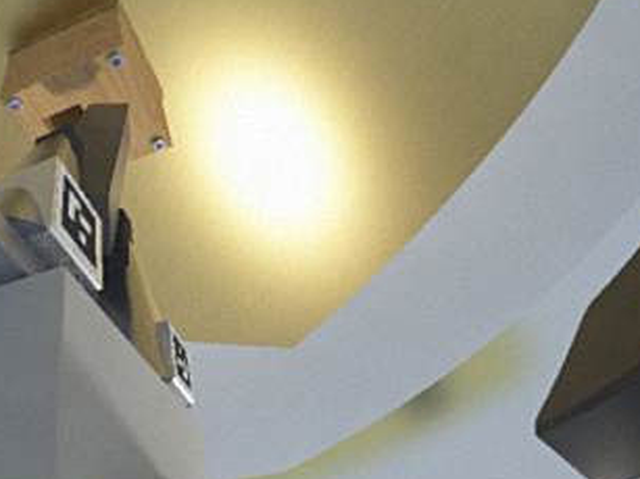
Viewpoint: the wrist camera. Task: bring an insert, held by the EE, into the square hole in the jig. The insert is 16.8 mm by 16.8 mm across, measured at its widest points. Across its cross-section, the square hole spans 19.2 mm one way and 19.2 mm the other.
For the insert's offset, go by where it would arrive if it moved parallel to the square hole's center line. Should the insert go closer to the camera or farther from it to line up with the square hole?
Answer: Farther
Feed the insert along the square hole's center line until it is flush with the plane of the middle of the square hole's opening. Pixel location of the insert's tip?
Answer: (108, 106)
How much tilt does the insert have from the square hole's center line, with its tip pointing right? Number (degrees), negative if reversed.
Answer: 8
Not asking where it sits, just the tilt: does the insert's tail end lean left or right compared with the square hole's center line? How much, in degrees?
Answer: left, 8°
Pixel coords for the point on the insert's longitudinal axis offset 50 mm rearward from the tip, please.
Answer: (95, 165)
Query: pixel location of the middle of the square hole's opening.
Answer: (70, 126)
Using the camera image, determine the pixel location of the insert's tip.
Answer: (109, 122)
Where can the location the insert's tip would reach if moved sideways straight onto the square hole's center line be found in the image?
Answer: (69, 143)
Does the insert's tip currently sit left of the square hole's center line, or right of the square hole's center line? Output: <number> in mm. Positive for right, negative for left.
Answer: 17
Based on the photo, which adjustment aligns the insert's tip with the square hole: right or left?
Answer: left
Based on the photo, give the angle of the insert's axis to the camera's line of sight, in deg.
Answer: 17°
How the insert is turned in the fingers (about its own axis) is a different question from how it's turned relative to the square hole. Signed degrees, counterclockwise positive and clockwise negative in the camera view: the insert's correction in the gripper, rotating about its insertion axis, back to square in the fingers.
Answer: 22°
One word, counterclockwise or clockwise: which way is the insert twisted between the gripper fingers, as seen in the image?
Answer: clockwise
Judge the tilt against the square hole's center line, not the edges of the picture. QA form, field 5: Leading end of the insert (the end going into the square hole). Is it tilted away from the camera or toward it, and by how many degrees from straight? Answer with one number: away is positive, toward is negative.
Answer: 20°
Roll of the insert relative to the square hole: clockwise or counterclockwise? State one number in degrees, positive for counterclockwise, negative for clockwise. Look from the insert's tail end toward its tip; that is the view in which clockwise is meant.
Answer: -22
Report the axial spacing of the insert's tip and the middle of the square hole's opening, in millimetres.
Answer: 12 mm
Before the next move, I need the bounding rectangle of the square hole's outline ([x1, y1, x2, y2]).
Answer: [41, 103, 98, 148]
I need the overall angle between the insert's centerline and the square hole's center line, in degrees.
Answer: 21°
